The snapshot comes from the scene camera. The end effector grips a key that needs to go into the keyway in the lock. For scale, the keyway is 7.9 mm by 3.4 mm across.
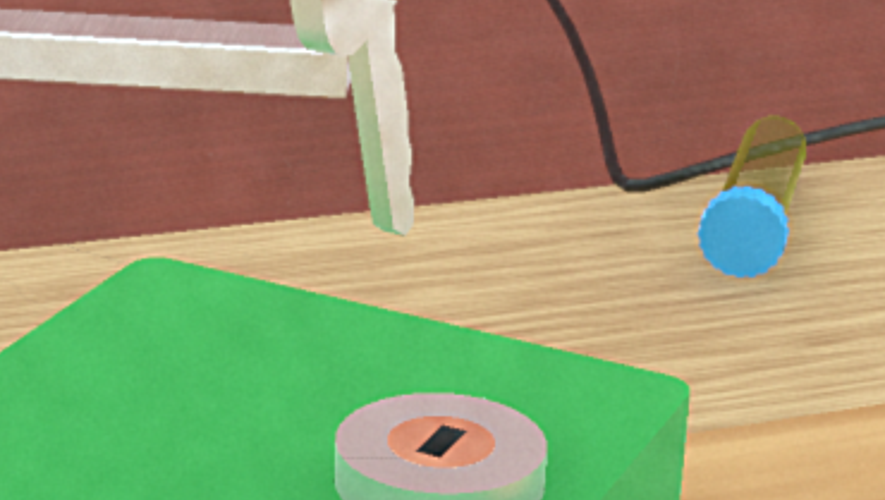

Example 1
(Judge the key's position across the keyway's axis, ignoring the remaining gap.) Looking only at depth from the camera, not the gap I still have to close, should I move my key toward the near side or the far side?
Toward the near side.
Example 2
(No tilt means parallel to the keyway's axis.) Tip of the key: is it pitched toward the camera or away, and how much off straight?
Away, 15°
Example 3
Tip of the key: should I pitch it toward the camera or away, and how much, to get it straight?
Toward, 15°
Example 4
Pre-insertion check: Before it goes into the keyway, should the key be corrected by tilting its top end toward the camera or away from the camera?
Its top end should be tilted 15° away from the camera.
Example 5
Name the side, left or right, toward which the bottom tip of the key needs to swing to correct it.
left
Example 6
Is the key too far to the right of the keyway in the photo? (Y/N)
N
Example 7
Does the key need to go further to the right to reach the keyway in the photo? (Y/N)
Y
